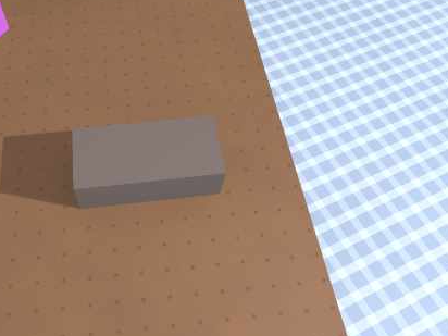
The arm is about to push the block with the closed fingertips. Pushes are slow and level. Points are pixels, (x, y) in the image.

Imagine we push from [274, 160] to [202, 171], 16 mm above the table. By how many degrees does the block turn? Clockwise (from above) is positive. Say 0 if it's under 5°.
14
